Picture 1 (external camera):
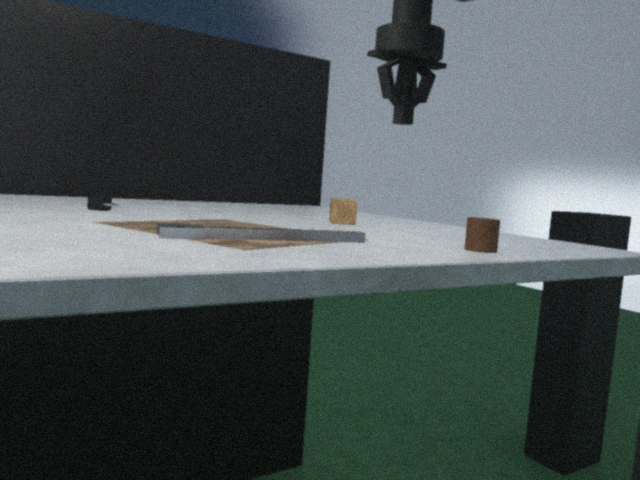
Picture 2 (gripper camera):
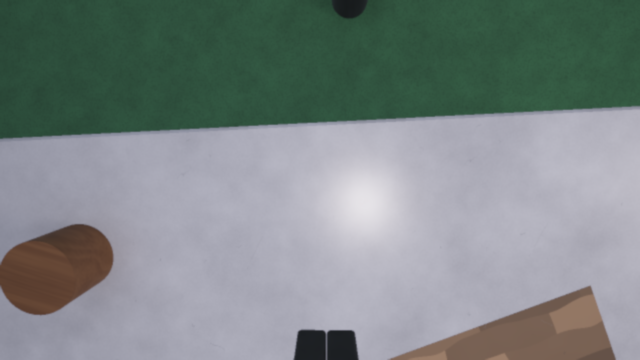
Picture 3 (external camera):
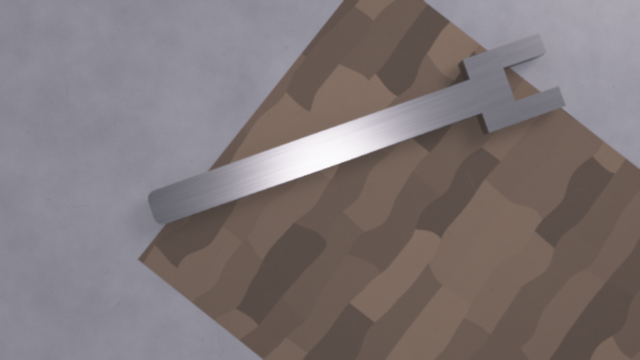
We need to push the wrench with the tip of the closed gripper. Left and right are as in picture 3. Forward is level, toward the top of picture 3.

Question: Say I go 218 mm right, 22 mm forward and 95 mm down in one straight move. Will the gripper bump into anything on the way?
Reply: No.
